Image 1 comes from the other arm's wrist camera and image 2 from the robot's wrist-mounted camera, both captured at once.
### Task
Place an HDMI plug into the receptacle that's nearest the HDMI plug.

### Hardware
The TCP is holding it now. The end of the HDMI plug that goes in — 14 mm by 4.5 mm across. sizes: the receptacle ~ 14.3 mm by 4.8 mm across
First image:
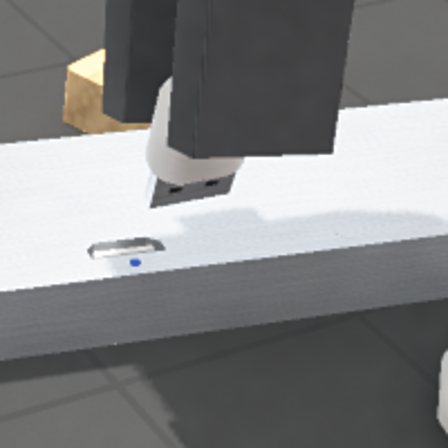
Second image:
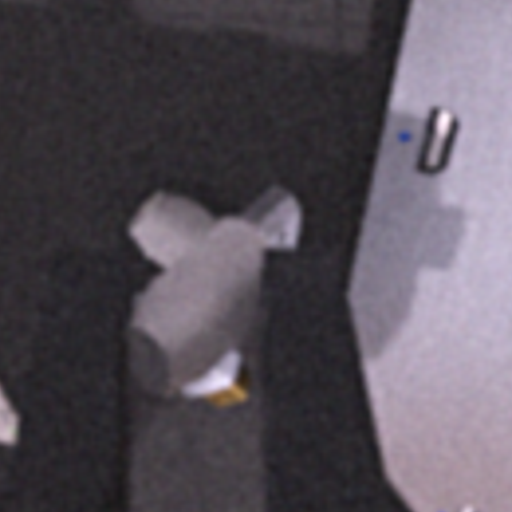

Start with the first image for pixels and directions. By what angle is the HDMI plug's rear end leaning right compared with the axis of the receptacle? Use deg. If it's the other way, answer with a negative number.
4.1
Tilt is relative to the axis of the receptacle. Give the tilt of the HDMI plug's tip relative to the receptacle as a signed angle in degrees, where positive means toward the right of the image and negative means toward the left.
-4.1°
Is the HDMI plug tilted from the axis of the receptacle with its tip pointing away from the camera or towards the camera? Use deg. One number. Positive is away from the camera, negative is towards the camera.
20.4
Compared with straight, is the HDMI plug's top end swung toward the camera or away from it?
The top end is swung toward the camera.
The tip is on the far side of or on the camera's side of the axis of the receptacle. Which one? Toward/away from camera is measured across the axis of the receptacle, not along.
Camera's side
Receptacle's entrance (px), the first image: [124, 247]
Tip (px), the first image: [184, 191]
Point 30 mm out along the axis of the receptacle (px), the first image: [143, 99]
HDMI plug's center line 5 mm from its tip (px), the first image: [189, 172]
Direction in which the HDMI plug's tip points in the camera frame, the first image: [-0.09, 0.54, 0.84]
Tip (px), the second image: [283, 228]
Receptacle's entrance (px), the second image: [438, 143]
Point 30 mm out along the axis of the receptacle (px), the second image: [409, 297]
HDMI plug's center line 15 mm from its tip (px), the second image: [219, 290]
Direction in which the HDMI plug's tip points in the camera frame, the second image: [0.60, -0.47, 0.65]
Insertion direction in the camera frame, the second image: [0.29, -0.65, 0.70]
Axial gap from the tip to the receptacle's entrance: 0.0232 m
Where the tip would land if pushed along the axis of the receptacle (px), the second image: [319, 120]
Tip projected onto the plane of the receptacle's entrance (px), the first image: [167, 306]
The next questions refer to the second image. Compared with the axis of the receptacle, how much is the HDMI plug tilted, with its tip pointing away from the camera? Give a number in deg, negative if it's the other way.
4.6
